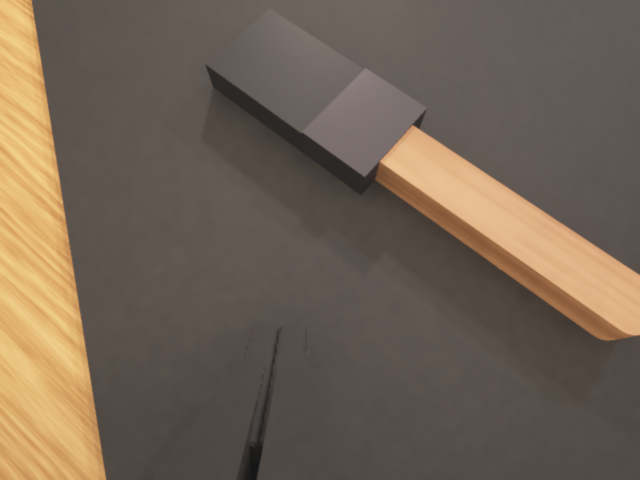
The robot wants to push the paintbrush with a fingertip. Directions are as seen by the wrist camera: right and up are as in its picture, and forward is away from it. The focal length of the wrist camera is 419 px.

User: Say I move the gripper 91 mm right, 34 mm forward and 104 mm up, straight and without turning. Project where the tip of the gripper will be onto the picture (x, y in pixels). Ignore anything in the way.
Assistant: (543, 40)

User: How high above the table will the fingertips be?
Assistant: 12 mm

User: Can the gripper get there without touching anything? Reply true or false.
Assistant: false
